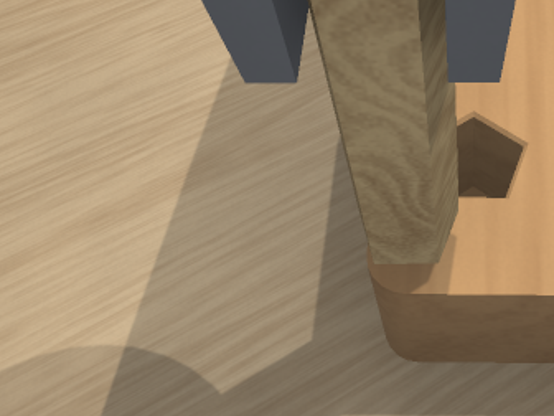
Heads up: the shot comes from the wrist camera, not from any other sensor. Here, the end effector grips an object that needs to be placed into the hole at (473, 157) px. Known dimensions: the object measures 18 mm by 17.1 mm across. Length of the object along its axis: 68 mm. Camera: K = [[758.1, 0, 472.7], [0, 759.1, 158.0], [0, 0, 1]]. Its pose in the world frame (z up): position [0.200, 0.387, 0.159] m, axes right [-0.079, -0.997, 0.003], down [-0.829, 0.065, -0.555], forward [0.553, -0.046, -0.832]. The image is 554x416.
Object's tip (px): (408, 224)
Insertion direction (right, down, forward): [0.00, 0.55, 0.83]
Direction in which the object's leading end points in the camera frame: [0.00, 0.55, 0.83]
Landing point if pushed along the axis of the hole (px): (409, 236)
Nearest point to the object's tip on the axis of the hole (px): (473, 144)
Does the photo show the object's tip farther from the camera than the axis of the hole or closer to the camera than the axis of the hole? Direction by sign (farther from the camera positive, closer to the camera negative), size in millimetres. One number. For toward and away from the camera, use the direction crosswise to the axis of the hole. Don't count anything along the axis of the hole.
-16.4
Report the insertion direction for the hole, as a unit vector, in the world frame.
[0.00, 0.00, -1.00]
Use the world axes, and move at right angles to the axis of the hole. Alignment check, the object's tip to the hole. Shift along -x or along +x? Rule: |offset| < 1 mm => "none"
+x
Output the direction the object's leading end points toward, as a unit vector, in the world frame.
[0.00, 0.00, -1.00]
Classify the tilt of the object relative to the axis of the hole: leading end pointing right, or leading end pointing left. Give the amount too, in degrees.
0 degrees
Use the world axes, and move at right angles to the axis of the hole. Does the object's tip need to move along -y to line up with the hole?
Yes
